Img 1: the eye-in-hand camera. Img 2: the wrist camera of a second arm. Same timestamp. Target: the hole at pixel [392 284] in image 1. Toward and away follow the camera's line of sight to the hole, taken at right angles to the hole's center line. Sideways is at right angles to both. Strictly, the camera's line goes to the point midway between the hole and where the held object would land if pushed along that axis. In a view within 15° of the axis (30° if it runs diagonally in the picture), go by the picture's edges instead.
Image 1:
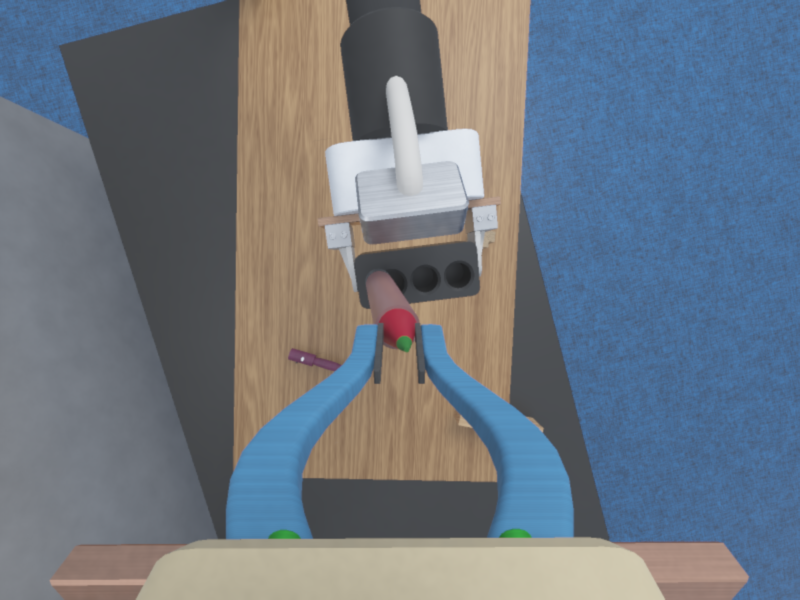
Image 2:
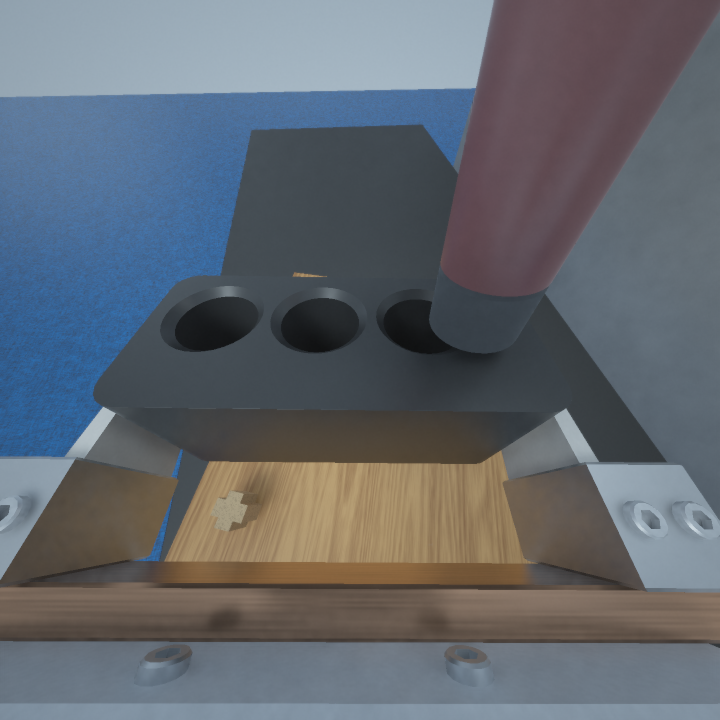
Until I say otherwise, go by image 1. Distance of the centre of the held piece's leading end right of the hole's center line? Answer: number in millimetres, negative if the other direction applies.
-10
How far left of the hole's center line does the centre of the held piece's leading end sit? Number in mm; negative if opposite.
+10
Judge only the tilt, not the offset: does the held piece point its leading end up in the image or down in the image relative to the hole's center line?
Up
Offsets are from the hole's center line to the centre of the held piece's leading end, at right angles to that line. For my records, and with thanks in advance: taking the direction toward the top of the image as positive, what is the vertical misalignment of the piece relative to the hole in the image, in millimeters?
+2 mm
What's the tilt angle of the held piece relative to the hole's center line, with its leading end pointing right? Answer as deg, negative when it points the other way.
-4.7
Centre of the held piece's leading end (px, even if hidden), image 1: [378, 281]
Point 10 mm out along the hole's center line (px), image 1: [392, 286]
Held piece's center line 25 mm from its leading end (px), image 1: [380, 287]
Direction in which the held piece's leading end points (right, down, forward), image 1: [-0.13, -0.21, 0.97]
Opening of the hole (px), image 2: [423, 318]
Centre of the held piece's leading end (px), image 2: [470, 325]
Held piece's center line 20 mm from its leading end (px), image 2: [507, 229]
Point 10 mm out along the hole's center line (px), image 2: [435, 280]
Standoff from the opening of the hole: 1 mm
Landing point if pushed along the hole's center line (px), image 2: [468, 329]
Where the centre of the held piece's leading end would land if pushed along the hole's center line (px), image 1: [378, 280]
